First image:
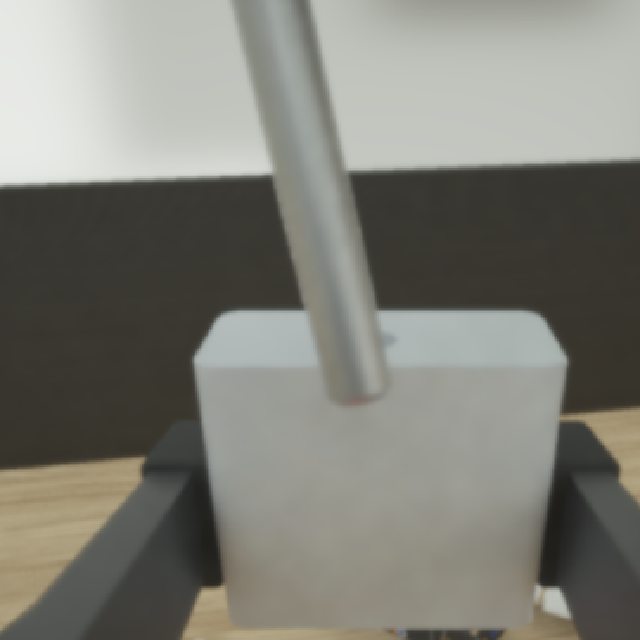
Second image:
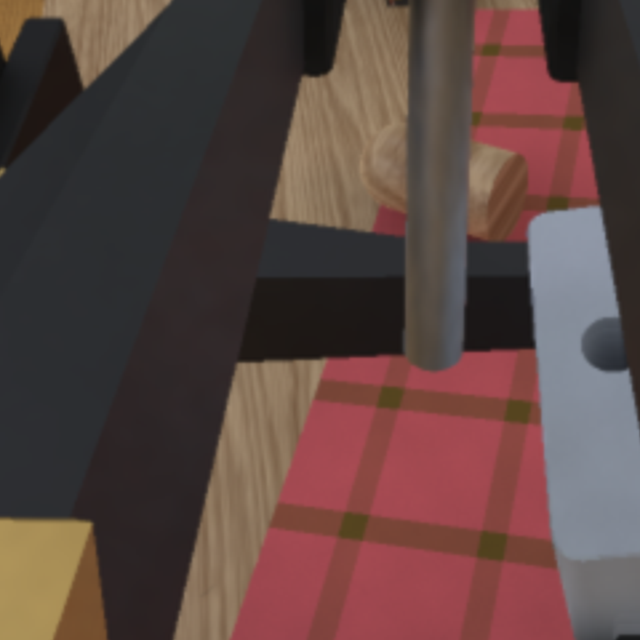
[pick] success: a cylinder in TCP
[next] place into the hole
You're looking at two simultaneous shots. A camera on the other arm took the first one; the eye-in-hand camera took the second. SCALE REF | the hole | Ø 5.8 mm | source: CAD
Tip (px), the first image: (361, 399)
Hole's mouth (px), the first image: (368, 339)
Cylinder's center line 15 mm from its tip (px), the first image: (317, 203)
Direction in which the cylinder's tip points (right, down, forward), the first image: [0.21, 0.92, 0.34]
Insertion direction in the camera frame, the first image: [0.00, 0.86, 0.52]
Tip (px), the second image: (433, 355)
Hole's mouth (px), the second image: (612, 343)
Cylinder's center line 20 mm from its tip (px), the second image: (438, 172)
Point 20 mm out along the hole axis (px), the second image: (591, 194)
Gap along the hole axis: 0.7 mm
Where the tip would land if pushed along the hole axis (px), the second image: (434, 360)
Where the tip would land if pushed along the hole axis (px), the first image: (361, 407)
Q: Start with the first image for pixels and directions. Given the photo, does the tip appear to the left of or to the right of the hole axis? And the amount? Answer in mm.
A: 0.7 mm left
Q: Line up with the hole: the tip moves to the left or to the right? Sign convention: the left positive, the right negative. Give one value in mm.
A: -0.7
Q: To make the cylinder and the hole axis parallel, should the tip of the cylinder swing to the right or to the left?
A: Left
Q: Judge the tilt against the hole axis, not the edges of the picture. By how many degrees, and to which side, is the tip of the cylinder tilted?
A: 12° to the right
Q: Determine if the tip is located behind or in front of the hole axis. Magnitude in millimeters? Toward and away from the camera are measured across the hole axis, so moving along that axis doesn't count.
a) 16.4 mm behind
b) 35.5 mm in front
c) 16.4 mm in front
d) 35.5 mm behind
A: c
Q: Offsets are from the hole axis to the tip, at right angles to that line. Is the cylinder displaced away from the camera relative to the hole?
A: No
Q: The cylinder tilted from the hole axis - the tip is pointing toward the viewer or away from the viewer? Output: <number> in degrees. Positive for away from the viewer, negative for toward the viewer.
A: -11
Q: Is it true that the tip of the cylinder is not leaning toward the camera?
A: No
